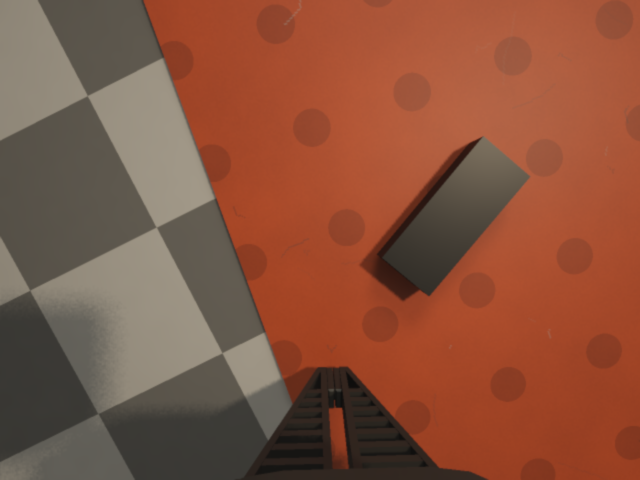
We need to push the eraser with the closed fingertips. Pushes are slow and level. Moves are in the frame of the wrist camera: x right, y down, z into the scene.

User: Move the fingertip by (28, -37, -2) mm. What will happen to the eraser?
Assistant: It slides along with almost no turn.

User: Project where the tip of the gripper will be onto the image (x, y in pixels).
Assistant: (412, 272)

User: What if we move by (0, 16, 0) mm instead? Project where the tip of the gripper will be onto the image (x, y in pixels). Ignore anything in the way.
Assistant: (332, 421)
